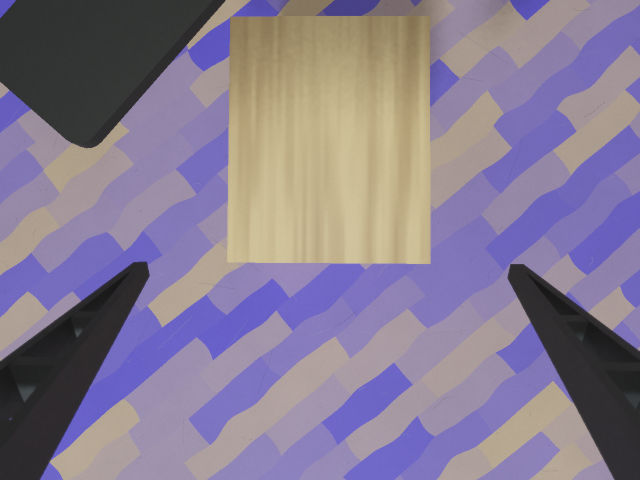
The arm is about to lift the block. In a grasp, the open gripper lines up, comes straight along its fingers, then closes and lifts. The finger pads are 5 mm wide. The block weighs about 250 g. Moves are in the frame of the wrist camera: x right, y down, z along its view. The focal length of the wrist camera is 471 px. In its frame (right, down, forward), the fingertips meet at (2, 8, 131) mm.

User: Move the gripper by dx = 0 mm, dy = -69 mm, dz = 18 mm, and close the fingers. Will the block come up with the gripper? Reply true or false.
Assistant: false
